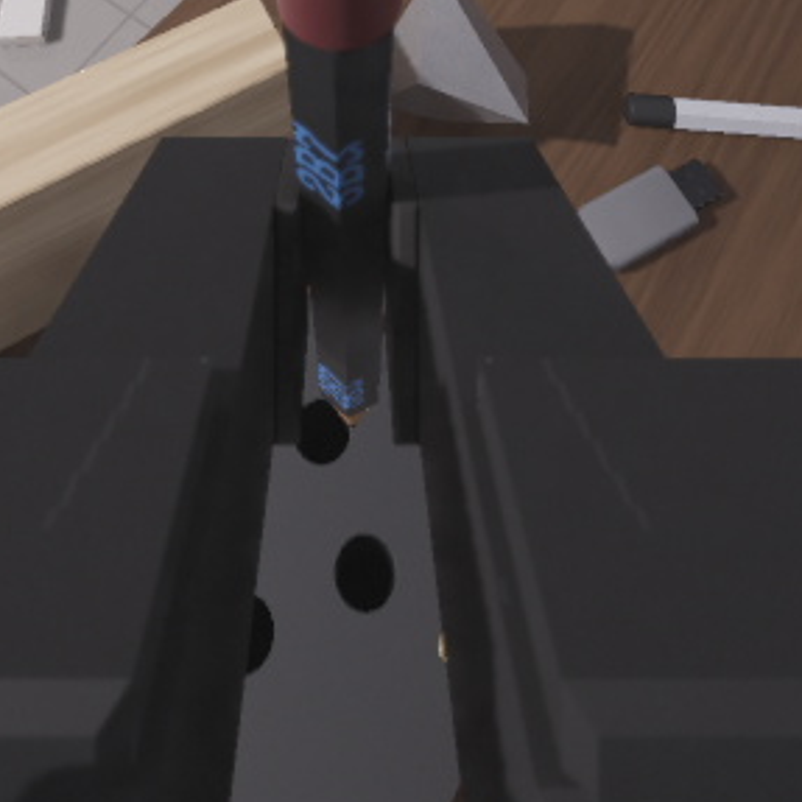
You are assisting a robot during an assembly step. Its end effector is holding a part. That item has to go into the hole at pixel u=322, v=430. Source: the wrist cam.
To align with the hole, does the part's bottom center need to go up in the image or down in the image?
Up

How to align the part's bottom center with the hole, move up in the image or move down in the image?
Up

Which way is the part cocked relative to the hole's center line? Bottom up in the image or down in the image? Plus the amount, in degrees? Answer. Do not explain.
Down, 5.4°
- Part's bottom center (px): (352, 424)
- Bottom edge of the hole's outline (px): (321, 463)
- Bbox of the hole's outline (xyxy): [294, 398, 349, 463]
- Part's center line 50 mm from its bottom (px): (349, 301)
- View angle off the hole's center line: 8.3°
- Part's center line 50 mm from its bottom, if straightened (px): (354, 346)
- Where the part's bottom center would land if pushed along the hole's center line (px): (351, 476)
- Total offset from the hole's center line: 9.9 mm
